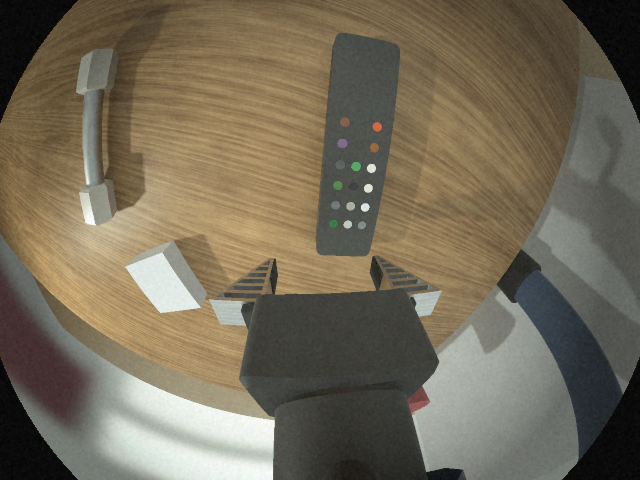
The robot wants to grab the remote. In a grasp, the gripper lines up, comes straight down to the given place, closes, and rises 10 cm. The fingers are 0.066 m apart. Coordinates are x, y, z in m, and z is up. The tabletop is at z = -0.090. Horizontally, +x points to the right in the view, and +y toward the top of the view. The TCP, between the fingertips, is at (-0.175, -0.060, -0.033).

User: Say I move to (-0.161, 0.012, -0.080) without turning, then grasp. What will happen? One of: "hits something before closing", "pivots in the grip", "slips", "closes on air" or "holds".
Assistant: hits something before closing
